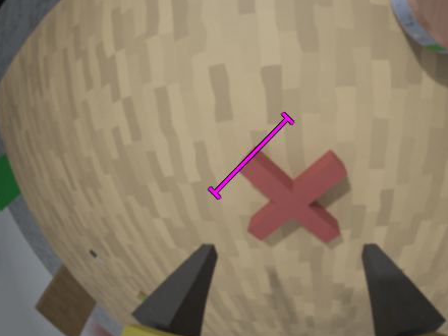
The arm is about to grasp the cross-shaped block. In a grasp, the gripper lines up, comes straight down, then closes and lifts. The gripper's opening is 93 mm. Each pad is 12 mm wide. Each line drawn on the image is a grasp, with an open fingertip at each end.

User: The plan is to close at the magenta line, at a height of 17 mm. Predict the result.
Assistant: It's held firmly, and lifts cleanly.
